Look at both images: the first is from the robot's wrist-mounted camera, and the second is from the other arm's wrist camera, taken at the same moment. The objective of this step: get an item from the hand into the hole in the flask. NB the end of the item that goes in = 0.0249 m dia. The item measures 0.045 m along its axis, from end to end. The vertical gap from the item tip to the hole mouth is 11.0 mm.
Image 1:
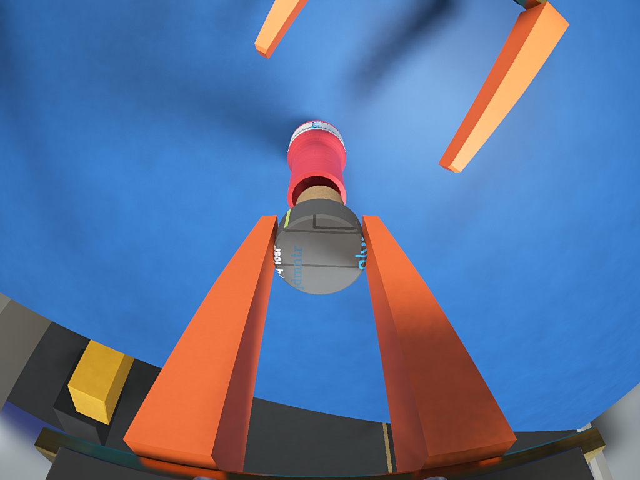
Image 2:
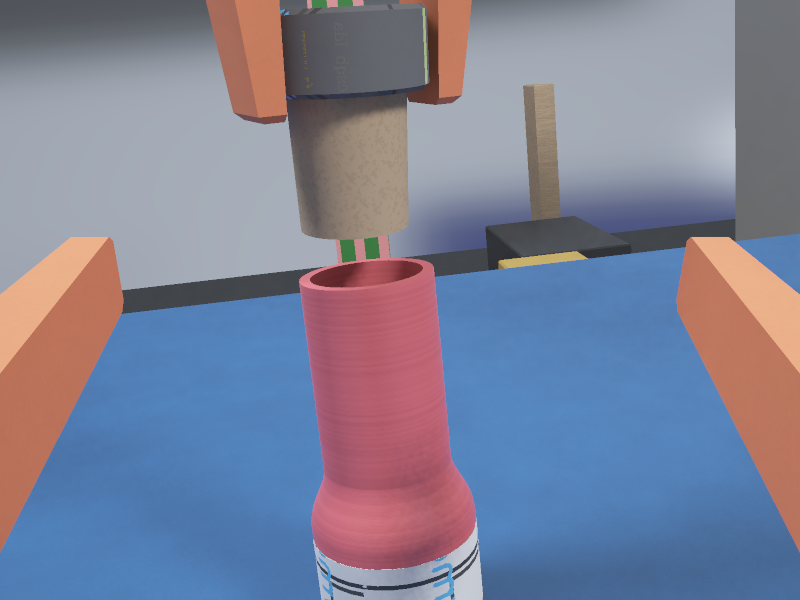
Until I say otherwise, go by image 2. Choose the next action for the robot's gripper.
Tilt the item's tail end 3° to the left and 4° further from the camera, pivoting on its tip. Move the item 1 mm to the right and 1 mm further from the camera. Then slide it straight in.
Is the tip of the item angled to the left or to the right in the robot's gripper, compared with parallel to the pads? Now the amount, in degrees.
0°
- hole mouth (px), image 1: (316, 198)
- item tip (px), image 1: (319, 208)
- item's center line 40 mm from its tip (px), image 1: (319, 251)
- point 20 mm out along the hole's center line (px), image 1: (316, 218)
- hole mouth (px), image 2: (366, 273)
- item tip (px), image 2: (355, 226)
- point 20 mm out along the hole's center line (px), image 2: (356, 183)
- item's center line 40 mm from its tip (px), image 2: (342, 35)
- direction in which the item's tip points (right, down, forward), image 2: [0.05, 0.95, 0.32]
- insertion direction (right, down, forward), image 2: [0.10, 0.96, 0.25]
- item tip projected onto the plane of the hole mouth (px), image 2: (360, 274)
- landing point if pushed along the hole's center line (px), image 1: (319, 198)
